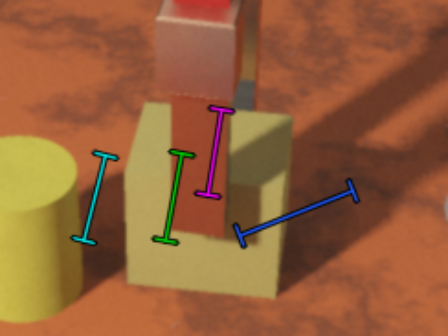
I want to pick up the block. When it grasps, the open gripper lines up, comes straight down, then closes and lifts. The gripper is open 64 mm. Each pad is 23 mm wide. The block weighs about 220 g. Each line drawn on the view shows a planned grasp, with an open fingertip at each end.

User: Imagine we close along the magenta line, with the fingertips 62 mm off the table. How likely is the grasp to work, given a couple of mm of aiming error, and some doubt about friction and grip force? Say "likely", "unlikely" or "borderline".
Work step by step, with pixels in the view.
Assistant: Open fingertips: [207, 195] and [221, 109]
Way in: clear.
The fingers overlap it by 3 mm from their tips.
Width at the pads: 54 mm
Once gripped, the pads press on it head-on.
Weight: about 220 g
Center of mass: [210, 200], 2 mm horizontally from the middle of where it's gripped
The pads can hold that.
Answer: likely
